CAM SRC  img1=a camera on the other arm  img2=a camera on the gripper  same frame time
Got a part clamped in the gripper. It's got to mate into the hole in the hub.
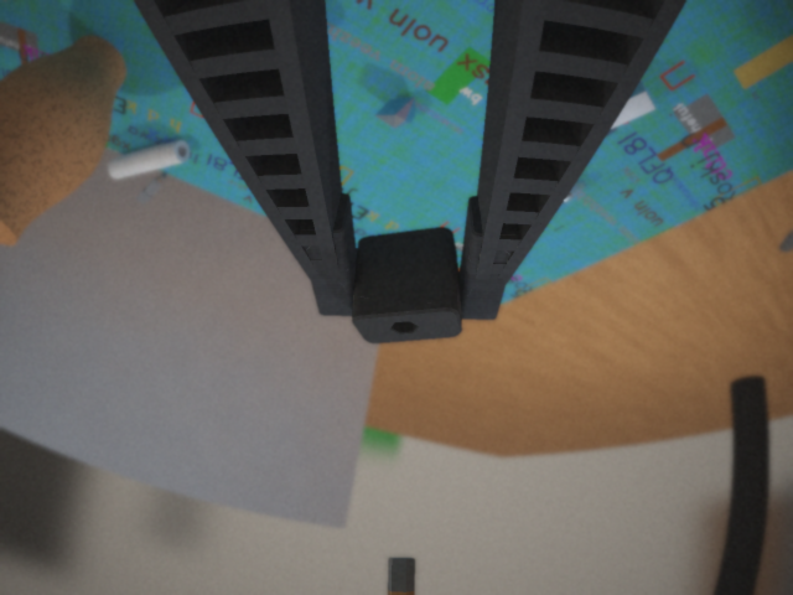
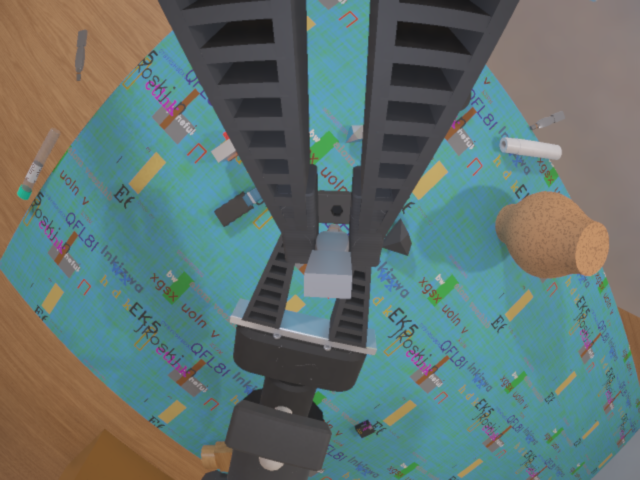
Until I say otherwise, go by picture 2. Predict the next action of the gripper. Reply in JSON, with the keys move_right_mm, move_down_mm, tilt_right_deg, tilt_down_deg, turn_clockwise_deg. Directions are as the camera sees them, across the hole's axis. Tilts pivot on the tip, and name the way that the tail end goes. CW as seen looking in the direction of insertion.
{"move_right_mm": 0.0, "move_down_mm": 0.0, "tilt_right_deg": 0, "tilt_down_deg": 0, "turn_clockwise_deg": 0}
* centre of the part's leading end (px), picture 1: [401, 557]
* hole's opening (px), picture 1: [404, 327]
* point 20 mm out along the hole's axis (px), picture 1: [403, 405]
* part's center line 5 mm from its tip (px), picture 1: [401, 579]
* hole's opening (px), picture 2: [336, 210]
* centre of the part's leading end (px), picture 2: [334, 230]
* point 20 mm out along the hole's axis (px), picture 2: [336, 216]
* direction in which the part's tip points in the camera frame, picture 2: [0.06, -0.22, 0.97]
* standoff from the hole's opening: 55 mm
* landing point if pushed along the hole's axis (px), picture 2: [336, 210]
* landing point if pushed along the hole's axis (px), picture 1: [404, 327]
